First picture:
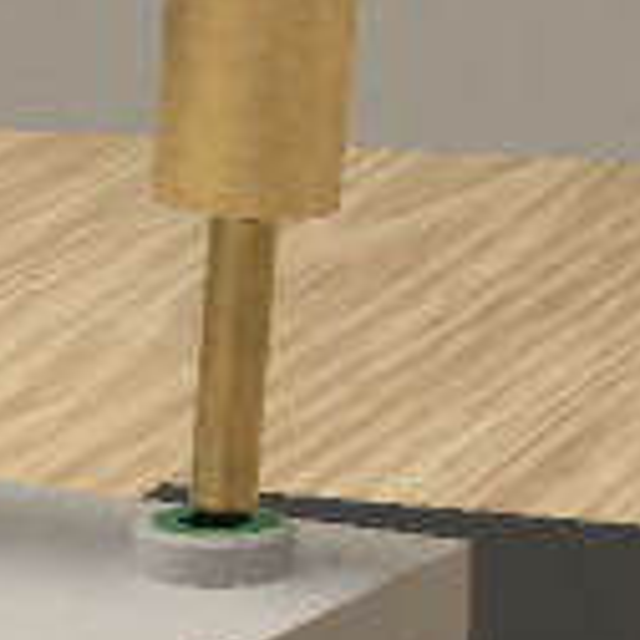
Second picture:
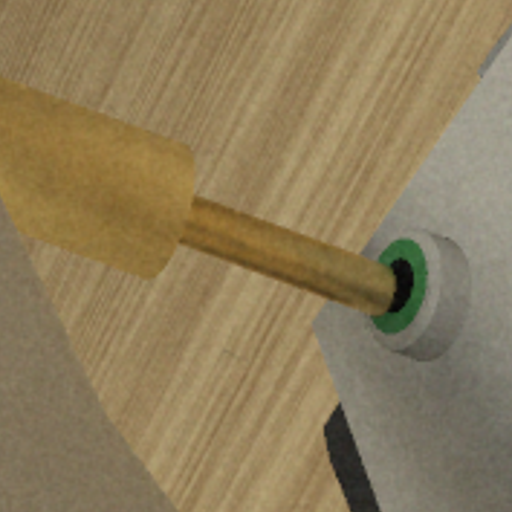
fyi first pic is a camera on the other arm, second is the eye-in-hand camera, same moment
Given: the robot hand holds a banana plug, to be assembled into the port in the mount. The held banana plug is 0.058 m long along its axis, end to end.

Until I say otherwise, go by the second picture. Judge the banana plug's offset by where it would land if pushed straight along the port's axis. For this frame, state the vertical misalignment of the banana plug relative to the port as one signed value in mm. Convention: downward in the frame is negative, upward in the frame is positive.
-0.8 mm

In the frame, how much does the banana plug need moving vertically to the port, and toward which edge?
0.8 mm, toward the top edge

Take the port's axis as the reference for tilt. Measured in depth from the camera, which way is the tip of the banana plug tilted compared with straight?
Toward the camera

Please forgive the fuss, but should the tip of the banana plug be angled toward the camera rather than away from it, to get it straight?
No

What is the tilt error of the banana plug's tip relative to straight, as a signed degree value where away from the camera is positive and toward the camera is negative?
-4°
